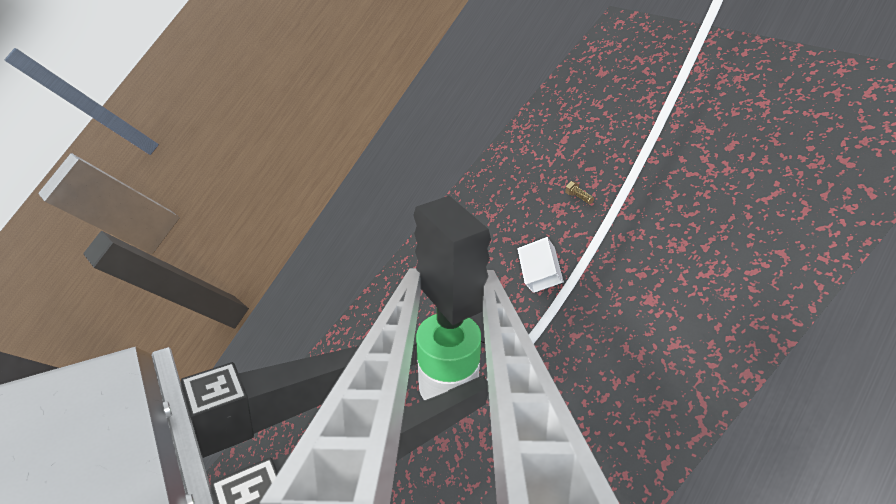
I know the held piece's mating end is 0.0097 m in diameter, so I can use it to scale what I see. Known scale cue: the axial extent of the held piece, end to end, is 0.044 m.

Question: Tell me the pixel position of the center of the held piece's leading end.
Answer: [450, 319]

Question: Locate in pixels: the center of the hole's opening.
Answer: [448, 334]

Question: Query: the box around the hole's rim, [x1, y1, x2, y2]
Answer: [433, 323, 464, 346]

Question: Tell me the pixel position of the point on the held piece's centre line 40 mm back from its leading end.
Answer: [451, 228]

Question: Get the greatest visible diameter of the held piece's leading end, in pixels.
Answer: 26 px

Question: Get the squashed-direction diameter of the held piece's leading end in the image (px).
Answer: 19 px

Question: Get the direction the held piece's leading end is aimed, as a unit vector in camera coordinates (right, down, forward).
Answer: [-0.01, 0.78, 0.62]

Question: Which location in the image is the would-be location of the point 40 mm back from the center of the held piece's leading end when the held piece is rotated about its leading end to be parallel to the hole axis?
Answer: [451, 228]

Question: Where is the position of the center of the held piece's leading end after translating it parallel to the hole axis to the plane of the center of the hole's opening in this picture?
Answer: [450, 331]
